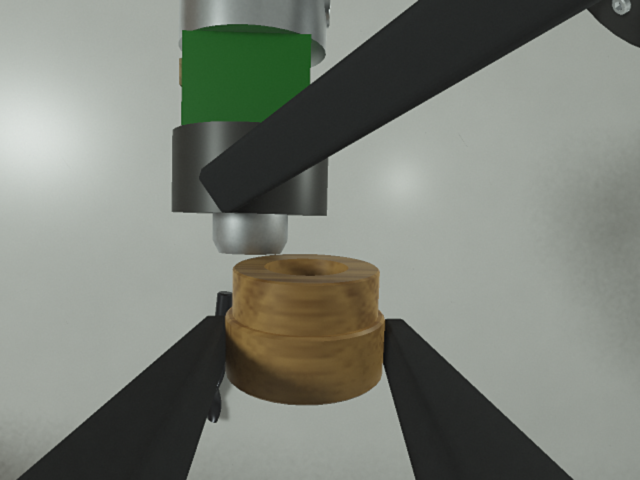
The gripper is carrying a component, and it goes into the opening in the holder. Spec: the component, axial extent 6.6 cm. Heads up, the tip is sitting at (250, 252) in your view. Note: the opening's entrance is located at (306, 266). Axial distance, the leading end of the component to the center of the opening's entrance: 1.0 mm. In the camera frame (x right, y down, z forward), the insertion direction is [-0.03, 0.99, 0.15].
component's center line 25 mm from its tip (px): (251, 147)
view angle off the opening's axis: 78°
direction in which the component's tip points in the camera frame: [-0.02, 1.00, 0.04]
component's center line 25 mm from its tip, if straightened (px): (250, 146)
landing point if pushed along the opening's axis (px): (250, 256)

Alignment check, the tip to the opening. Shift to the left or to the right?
right

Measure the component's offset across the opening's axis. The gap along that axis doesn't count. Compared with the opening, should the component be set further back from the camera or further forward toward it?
Further forward

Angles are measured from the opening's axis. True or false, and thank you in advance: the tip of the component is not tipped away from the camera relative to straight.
True

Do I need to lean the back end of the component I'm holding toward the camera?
Yes.
